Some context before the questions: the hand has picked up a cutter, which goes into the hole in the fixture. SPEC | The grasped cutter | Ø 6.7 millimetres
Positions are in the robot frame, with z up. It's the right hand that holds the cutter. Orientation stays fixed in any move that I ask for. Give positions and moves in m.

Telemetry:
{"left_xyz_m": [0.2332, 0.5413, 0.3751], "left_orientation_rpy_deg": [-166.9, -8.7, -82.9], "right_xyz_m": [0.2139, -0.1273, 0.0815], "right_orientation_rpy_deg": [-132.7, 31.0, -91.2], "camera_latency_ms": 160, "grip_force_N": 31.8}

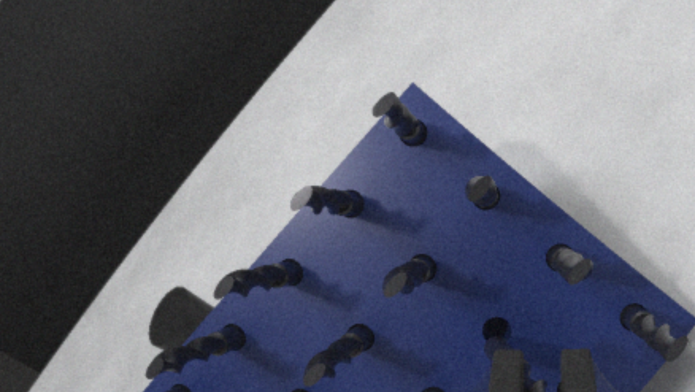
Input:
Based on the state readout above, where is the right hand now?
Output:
[0.2139, -0.1273, 0.0815]
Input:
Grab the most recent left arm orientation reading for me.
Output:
[-166.9, -8.7, -82.9]
